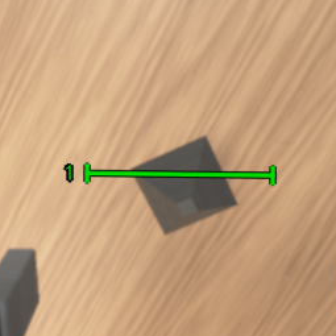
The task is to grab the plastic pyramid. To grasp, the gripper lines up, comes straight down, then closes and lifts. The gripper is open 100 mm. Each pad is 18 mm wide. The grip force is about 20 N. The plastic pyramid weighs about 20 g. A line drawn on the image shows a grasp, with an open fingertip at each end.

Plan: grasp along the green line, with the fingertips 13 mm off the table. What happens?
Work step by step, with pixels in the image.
Open fingertips: (87, 173) and (272, 175)
Way in: clear.
The fingers overlap it by 11 mm from their tips.
They meet a corner or a slope.
That's too steep for friction to hold.
Answer: It slips out of the fingers as they lift.
